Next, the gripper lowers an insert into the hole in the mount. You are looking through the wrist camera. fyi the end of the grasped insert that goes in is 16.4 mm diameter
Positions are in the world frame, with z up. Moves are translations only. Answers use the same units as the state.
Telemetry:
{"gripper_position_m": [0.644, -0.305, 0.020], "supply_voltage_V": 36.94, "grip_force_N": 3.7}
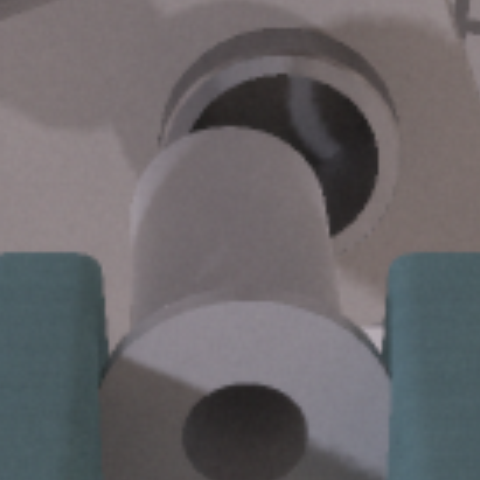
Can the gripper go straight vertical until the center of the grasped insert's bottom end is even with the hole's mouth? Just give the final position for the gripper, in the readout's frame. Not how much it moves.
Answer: [0.644, -0.305, 0.010]
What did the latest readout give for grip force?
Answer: 3.7 N
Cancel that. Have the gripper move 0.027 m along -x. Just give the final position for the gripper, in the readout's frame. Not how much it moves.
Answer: [0.617, -0.305, 0.020]
